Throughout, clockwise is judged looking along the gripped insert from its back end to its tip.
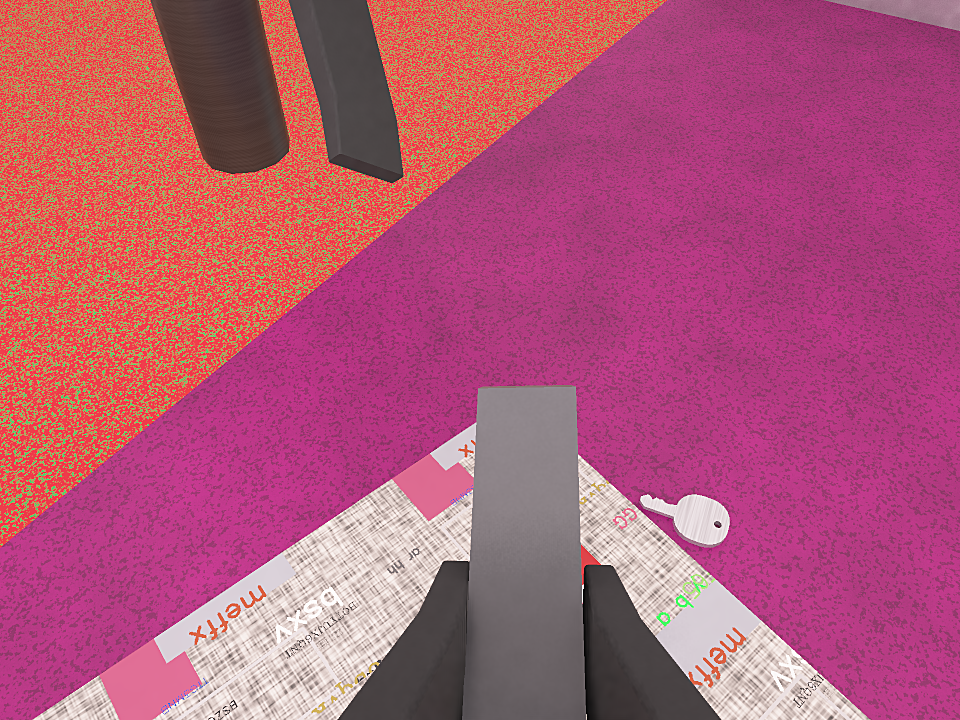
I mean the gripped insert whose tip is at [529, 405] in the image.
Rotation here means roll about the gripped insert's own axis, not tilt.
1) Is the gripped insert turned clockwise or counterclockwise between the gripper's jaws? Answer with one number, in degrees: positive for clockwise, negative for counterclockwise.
-4.4
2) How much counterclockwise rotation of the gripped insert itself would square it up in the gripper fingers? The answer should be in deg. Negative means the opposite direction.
-4.4
